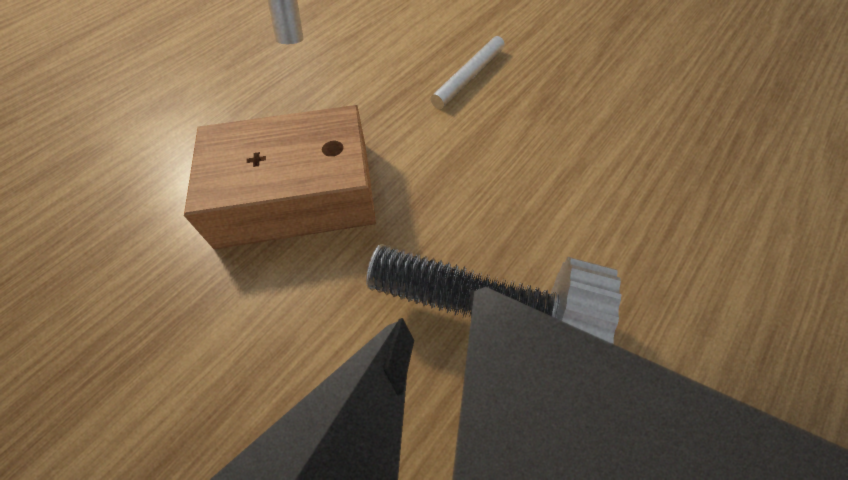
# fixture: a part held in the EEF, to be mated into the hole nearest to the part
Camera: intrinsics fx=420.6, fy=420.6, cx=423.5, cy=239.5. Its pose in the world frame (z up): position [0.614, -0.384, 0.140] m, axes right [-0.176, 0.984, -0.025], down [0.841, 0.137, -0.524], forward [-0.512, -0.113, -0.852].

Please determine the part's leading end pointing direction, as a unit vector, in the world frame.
[0.26, 0.00, -0.96]
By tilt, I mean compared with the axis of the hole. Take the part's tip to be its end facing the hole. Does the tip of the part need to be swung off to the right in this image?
Yes.
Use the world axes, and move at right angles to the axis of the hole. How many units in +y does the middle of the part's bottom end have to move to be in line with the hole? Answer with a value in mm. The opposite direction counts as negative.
2.6
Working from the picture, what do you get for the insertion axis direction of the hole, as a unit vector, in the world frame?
[0.00, 0.00, -1.00]
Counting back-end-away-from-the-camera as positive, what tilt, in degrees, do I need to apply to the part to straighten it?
-13 degrees
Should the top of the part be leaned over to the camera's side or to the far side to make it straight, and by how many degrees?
To the camera's side, 13 degrees.
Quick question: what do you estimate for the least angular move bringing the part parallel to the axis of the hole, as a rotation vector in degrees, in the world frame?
[0, 15, 0]
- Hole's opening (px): [332, 148]
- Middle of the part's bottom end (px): [289, 39]
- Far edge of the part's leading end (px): [287, 35]
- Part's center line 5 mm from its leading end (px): [286, 20]
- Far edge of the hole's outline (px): [330, 141]
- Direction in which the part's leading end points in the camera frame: [-0.03, 0.73, 0.69]
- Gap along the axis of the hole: 44.9 mm
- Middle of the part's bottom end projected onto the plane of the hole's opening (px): [325, 150]
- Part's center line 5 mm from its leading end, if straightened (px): [284, 22]
